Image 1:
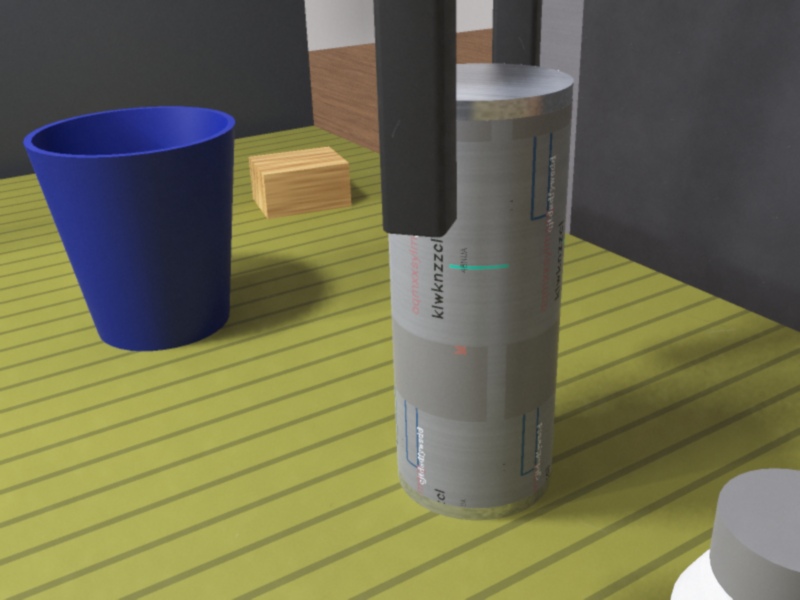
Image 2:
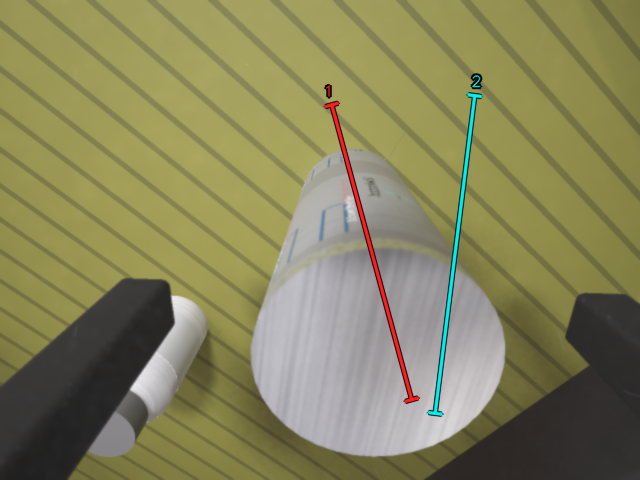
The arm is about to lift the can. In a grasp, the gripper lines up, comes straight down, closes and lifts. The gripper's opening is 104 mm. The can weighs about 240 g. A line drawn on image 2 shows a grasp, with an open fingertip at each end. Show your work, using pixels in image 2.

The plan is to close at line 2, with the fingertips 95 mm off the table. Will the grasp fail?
Open fingertips: (474, 95) and (435, 413)
Way in: clear.
The fingers overlap it by 39 mm from their tips.
They meet a corner or a slope.
That's too steep for friction to hold.
Answer: Yes.
